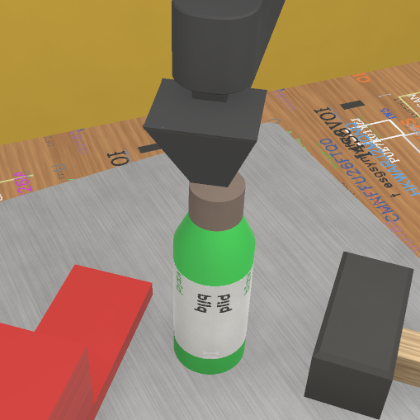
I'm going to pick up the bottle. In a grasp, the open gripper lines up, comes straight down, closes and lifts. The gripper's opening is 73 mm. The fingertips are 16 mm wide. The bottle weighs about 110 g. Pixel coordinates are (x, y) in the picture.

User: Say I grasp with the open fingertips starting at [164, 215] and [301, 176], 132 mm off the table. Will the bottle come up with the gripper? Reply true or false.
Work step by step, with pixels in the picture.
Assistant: Way in: clear.
Between the pads: nothing. They close 4 mm short of it.
Answer: false
